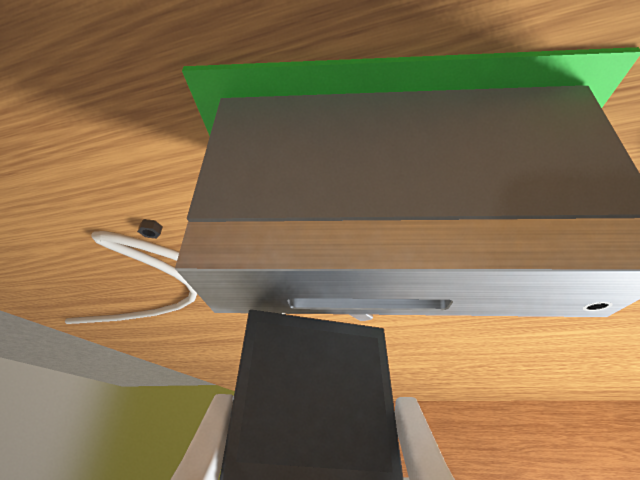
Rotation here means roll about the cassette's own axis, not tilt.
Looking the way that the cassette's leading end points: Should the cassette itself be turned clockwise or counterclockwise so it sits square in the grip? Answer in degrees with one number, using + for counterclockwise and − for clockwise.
+13
